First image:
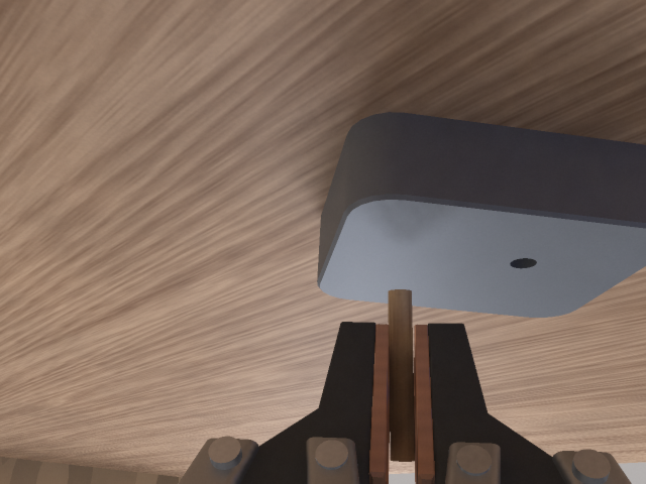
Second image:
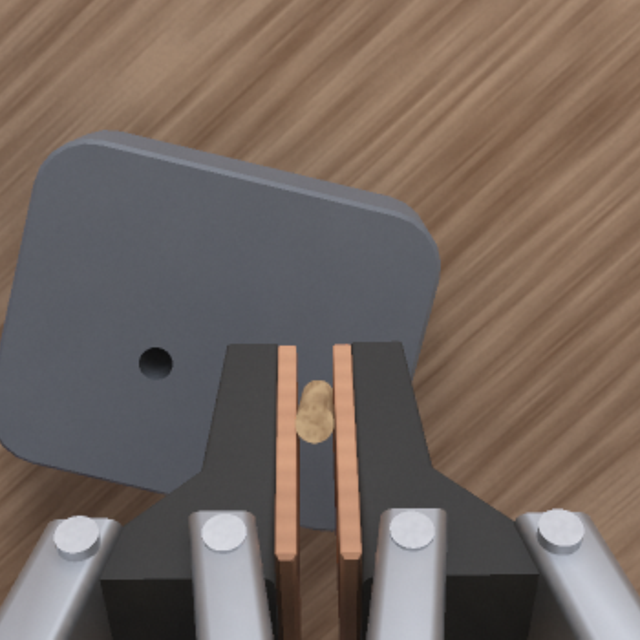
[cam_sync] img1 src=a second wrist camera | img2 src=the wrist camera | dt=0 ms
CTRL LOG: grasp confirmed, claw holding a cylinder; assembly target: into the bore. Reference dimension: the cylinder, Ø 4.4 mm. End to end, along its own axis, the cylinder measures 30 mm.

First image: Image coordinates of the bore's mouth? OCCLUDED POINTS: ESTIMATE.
[523, 263]

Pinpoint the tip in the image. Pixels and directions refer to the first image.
[399, 291]

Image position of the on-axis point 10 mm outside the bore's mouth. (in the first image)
[527, 312]

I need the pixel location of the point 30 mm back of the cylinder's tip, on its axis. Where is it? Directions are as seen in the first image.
[402, 458]

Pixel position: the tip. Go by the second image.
[318, 395]

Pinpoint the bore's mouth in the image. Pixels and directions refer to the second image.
[155, 363]

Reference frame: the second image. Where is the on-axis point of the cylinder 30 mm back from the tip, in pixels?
[314, 423]

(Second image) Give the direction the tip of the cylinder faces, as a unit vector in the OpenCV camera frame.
[0.04, 0.05, 1.00]

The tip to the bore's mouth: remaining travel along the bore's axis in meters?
0.007 m

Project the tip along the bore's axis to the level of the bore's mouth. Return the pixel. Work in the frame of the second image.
[317, 381]

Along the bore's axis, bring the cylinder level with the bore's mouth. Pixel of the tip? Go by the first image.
[399, 257]

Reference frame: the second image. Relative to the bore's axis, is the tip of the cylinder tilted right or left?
right

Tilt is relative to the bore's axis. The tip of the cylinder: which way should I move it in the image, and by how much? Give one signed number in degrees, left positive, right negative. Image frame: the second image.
4°

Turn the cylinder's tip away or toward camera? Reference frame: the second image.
toward
